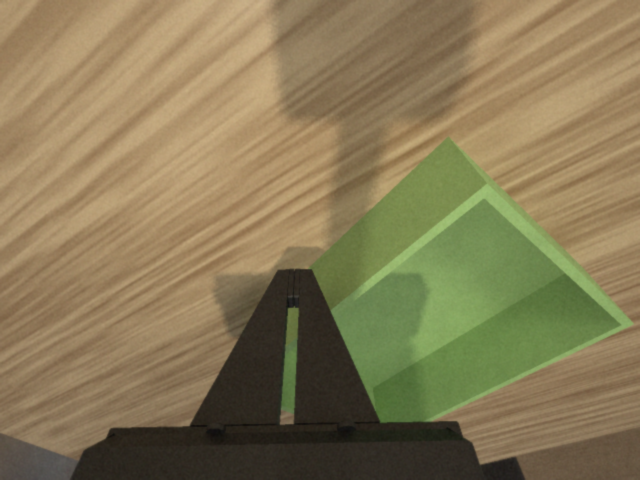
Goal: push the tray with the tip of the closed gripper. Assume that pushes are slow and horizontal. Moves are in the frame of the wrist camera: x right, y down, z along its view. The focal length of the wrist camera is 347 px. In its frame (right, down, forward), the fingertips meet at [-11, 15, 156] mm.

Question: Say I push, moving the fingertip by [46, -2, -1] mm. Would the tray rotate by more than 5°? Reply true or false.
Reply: true
